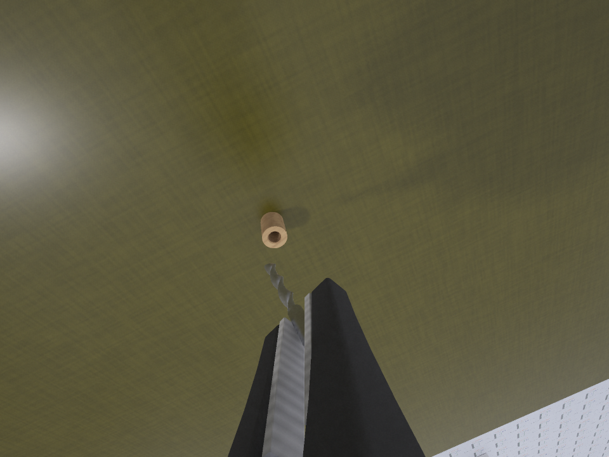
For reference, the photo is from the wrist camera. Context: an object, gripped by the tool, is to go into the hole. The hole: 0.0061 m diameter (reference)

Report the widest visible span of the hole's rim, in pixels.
13 px
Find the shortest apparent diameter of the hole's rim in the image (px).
11 px
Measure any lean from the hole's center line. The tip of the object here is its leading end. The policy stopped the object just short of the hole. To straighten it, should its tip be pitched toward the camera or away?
Its tip should be pitched toward the camera.
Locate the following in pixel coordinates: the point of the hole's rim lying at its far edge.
(275, 242)
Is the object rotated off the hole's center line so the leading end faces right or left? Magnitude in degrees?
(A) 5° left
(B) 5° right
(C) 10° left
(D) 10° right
C
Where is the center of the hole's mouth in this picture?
(274, 237)
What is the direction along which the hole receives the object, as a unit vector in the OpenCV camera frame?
[-0.18, -0.46, 0.87]
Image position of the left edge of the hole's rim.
(268, 238)
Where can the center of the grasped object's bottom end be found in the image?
(269, 265)
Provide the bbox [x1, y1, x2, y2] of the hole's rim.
[268, 231, 281, 242]
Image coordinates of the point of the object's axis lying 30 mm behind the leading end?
(292, 307)
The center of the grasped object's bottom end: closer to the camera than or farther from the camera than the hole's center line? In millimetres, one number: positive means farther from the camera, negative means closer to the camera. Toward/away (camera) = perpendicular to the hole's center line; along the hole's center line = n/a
-4
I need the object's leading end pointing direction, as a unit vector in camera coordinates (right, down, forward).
[-0.33, -0.27, 0.90]
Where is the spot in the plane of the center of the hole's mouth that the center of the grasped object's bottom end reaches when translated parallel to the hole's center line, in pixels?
(265, 231)
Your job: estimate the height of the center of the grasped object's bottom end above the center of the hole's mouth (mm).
27 mm
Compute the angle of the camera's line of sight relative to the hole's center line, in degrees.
30°
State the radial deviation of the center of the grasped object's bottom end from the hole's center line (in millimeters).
5 mm
